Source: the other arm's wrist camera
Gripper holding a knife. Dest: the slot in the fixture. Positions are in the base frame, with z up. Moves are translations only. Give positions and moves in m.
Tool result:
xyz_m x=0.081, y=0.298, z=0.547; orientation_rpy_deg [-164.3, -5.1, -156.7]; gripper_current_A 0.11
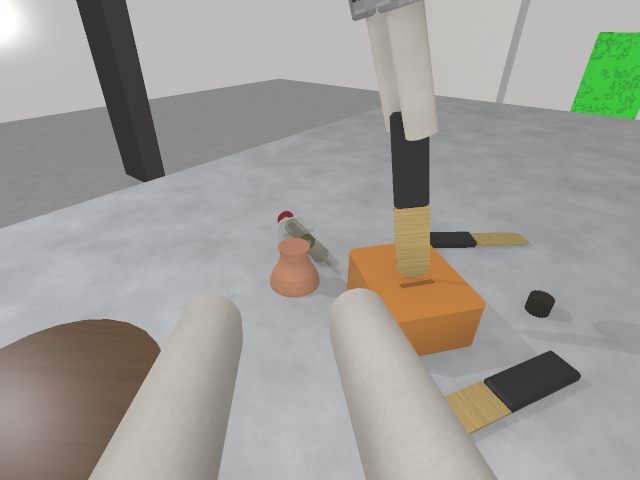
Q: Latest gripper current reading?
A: 0.11 A
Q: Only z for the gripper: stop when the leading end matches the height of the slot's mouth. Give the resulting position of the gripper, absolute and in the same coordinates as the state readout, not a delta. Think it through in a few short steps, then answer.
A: Now at x=0.081, y=0.298, z=0.547
Move by x=0.000, y=0.000, z=-0.001
x: 0.081 + 0.000 = 0.081
y: 0.298 + 0.000 = 0.298
z: 0.547 - 0.001 = 0.546
Final answer: x=0.081, y=0.298, z=0.546
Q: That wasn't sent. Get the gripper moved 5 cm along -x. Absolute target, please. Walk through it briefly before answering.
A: Now at x=0.081, y=0.298, z=0.547
Move by x=-0.050, y=0.000, z=0.000
x: 0.081 - 0.050 = 0.031
y: 0.298 + 0.000 = 0.298
z: 0.547 + 0.000 = 0.547
Final answer: x=0.031, y=0.298, z=0.547
